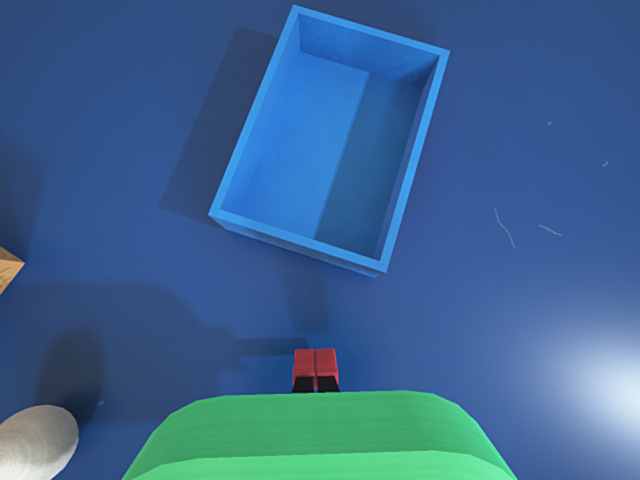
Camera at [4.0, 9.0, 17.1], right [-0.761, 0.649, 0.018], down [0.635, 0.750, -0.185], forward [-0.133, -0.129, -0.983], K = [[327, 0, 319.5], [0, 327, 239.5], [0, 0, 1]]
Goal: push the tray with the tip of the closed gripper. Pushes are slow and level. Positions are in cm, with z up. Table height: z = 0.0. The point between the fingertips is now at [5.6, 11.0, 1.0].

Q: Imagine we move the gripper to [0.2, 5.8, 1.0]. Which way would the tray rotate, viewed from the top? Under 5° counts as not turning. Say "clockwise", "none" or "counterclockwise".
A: none
